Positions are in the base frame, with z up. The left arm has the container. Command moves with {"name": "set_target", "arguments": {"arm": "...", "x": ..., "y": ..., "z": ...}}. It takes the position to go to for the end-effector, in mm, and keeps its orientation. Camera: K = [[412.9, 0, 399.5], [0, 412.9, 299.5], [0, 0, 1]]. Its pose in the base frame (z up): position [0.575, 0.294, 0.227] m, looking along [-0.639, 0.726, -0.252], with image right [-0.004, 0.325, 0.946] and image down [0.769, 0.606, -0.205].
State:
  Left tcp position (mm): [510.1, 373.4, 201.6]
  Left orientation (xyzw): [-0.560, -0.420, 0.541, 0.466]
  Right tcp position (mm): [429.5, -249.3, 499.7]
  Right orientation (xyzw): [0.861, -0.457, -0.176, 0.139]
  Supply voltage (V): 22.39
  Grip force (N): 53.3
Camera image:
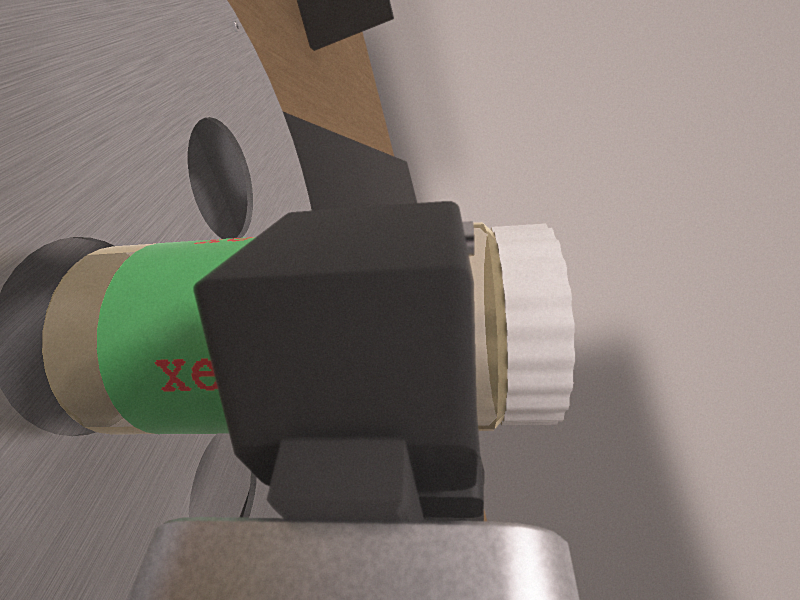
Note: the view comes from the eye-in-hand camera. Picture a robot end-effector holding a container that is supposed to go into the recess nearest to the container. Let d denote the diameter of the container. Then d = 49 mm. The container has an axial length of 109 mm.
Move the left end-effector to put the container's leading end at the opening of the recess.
{"name": "set_target", "arguments": {"arm": "left", "x": 507.9, "y": 371.6, "z": 192.3}}

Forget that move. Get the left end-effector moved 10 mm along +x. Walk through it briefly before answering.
Now at [510.1, 373.4, 201.6]
Move by [10.0, 0.0, 0.0]
x: 510.1 + 10.0 = 520.1
y: 373.4 + 0.0 = 373.4
z: 201.6 + 0.0 = 201.6
Answer: {"name": "set_target", "arguments": {"arm": "left", "x": 520.1, "y": 373.4, "z": 201.6}}
